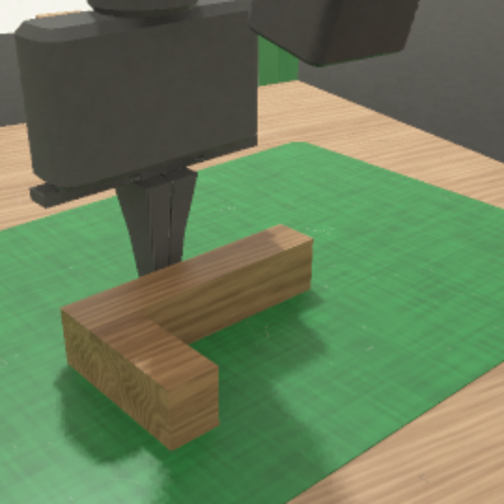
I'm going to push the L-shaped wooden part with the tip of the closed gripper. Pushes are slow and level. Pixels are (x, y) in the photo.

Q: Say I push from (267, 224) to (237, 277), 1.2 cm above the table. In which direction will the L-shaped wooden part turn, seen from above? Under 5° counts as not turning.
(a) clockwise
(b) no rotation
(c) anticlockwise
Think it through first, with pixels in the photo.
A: In the photo, it goes mostly down.
The center of mass is at (185, 318).
The push's line passes right of the center of mass.
Pushing down, right of the center of mass, turns it clockwise.
Answer: a
